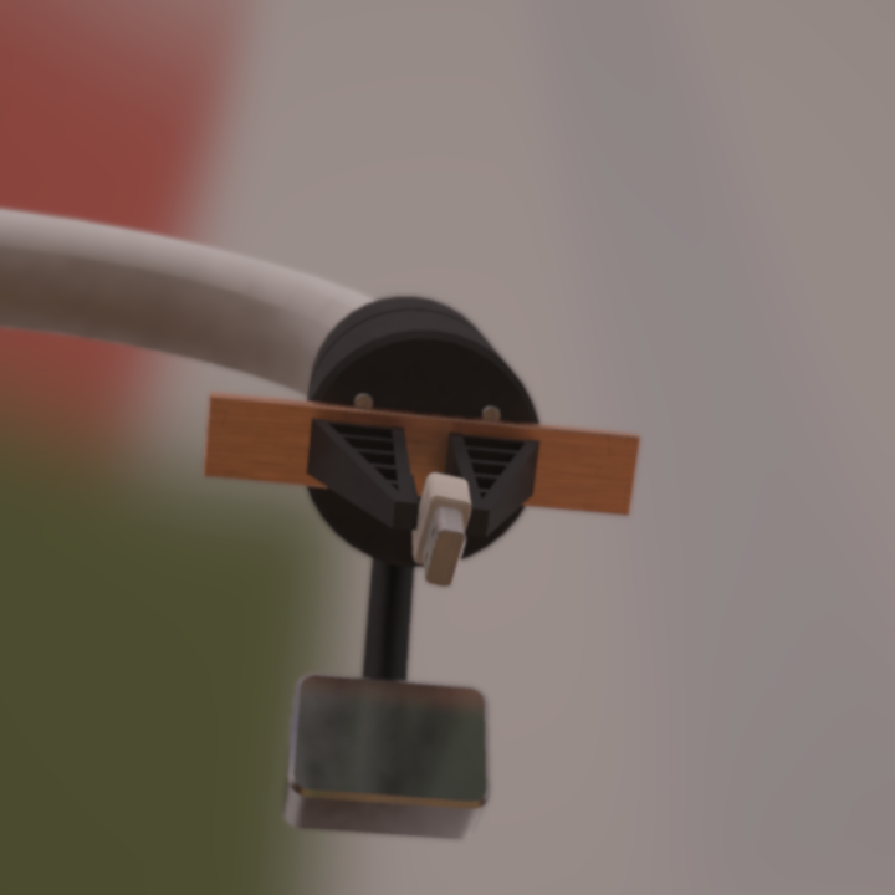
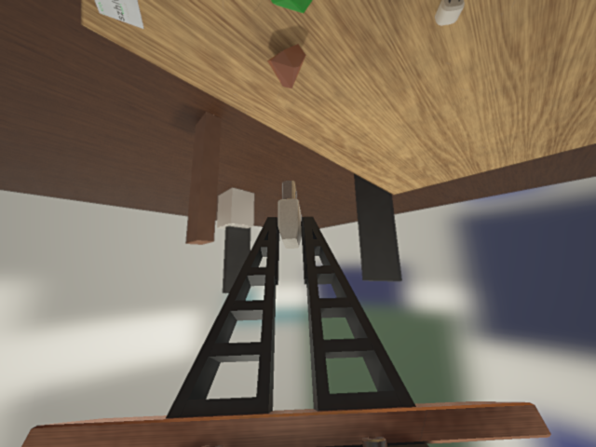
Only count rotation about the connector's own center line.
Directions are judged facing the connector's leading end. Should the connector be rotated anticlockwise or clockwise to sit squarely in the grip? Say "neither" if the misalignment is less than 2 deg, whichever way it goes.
Anticlockwise
